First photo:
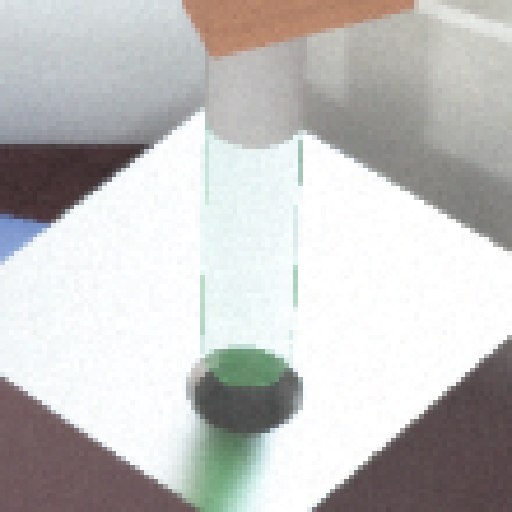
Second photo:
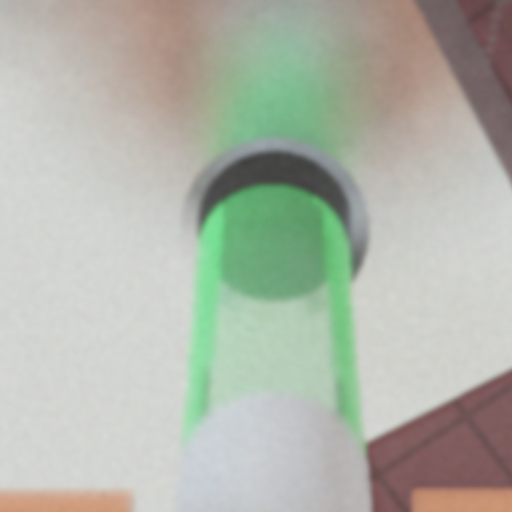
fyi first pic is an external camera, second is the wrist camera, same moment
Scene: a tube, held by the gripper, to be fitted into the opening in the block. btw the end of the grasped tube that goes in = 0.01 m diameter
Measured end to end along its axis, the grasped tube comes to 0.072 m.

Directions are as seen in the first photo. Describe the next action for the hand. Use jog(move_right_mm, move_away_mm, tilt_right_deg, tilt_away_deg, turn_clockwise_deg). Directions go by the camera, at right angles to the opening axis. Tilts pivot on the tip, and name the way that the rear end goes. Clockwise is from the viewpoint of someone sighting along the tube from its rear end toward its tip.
jog(0.0, -0.1, 2, 2, 0)
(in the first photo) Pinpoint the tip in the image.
[247, 355]
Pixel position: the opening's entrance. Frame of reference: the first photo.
[244, 390]
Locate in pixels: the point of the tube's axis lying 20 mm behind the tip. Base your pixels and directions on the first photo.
[251, 221]
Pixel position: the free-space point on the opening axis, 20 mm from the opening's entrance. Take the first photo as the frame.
[254, 254]
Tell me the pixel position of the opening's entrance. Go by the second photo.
[274, 231]
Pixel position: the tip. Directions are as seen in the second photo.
[272, 254]
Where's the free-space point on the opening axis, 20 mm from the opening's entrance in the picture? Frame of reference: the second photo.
[270, 330]
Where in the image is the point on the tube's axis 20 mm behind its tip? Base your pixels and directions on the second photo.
[272, 370]
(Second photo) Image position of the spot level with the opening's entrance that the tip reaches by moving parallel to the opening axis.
[273, 230]
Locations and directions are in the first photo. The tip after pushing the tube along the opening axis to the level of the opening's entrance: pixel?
[245, 389]
